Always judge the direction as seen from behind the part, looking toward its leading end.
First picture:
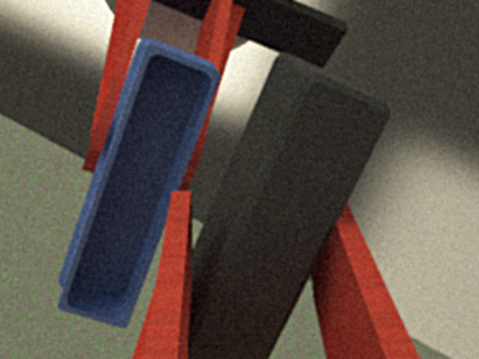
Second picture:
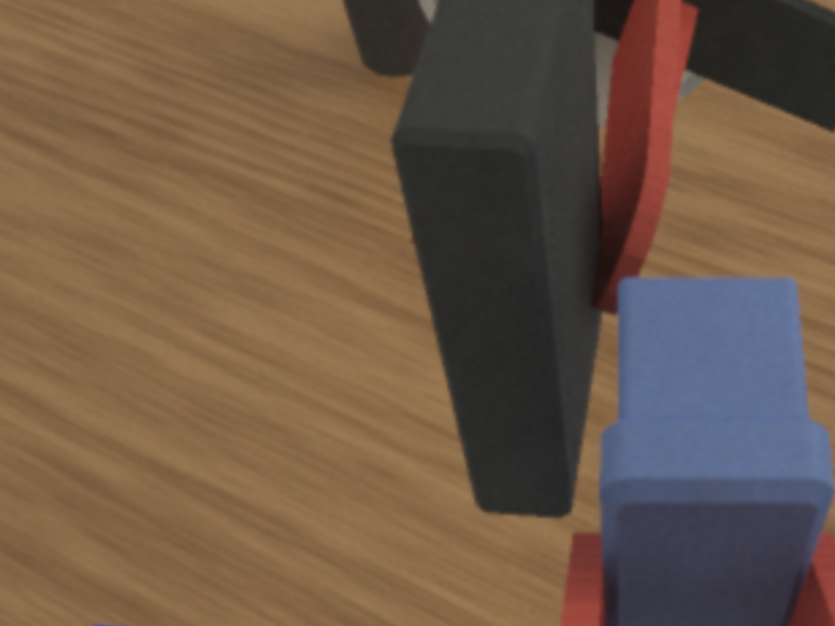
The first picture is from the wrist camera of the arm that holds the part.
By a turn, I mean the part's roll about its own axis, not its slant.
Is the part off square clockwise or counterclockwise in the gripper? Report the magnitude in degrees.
22° clockwise
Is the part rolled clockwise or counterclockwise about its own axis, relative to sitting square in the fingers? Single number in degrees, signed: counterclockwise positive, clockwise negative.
-22
